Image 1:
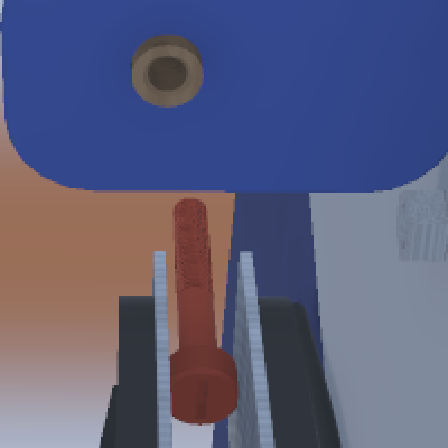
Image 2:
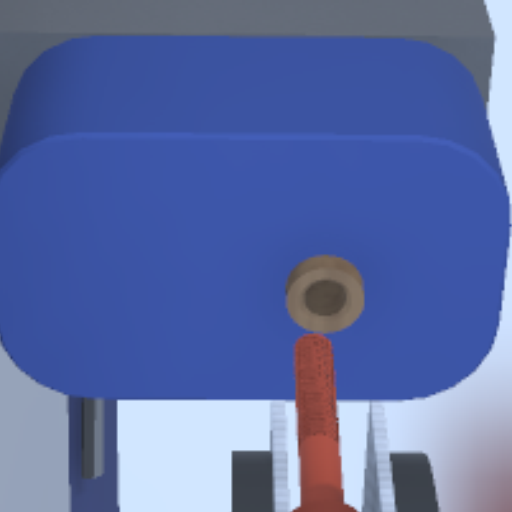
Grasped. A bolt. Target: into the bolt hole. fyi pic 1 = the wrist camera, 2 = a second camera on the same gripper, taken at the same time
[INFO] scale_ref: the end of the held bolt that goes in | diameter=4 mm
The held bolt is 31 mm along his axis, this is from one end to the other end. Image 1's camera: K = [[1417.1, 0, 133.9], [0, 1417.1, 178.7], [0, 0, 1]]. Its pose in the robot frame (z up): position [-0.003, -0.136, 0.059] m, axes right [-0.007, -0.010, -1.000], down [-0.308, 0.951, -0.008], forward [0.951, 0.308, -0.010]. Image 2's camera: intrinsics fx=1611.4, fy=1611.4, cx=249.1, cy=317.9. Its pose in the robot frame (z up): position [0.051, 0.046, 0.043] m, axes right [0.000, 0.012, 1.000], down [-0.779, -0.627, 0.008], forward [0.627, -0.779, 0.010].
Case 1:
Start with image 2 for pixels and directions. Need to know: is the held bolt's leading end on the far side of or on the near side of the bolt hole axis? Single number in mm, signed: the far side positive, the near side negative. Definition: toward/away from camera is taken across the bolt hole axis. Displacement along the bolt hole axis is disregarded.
-7.0
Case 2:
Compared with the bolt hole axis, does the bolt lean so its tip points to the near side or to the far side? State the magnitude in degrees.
0°
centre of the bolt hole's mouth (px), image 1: (167, 76)
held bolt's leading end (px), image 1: (189, 210)
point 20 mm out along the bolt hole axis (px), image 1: (171, 167)
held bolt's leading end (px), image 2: (312, 348)
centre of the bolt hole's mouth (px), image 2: (325, 301)
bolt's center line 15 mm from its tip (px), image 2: (318, 441)
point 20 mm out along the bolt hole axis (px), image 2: (333, 409)
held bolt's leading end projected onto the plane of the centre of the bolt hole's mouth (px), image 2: (306, 249)
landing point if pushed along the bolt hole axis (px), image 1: (184, 123)
